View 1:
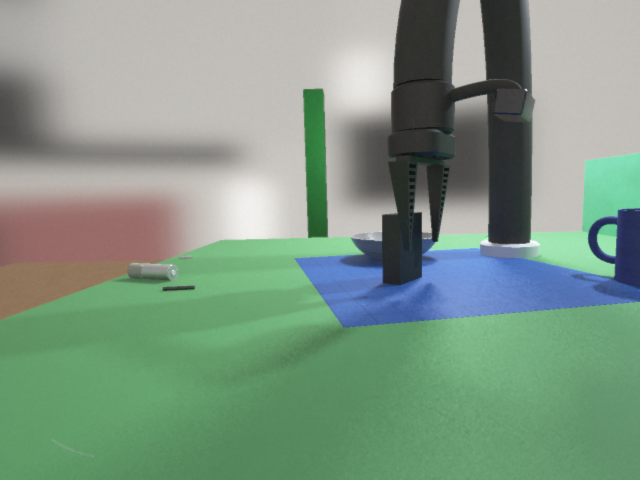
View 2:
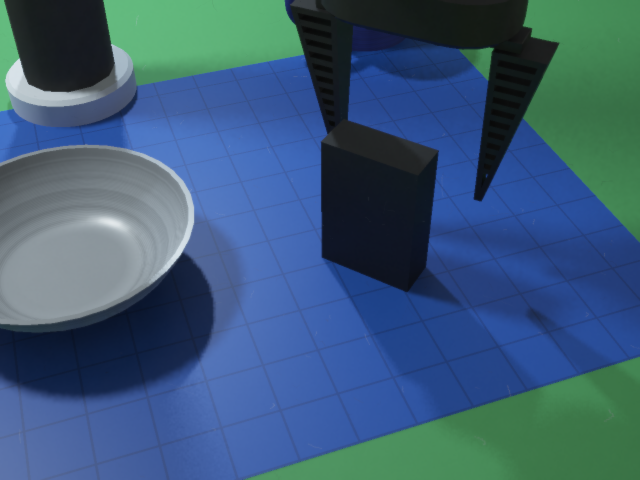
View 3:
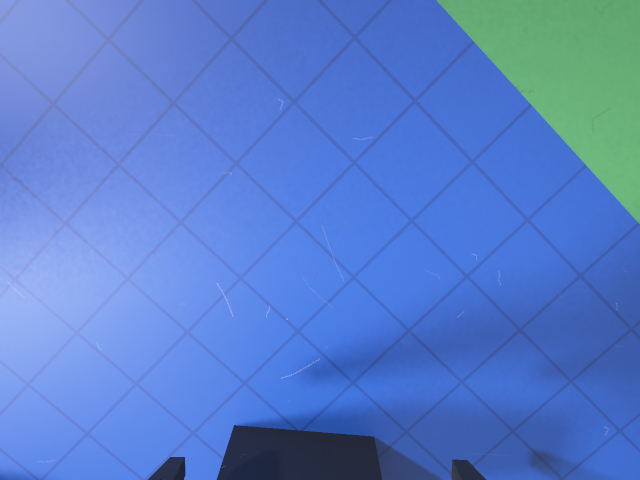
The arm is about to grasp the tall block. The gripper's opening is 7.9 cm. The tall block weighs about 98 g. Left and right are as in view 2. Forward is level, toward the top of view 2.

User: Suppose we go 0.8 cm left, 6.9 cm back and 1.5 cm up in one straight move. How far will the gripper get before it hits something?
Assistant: About 1.8 cm
